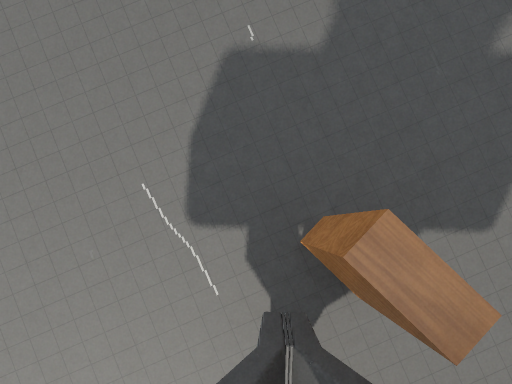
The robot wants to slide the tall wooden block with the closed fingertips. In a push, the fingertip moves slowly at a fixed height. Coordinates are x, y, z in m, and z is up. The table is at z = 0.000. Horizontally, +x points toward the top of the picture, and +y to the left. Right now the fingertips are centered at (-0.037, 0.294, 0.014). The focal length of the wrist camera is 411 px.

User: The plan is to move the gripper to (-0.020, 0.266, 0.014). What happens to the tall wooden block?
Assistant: It slides, and turns counterclockwise by about 45° (seen from above).
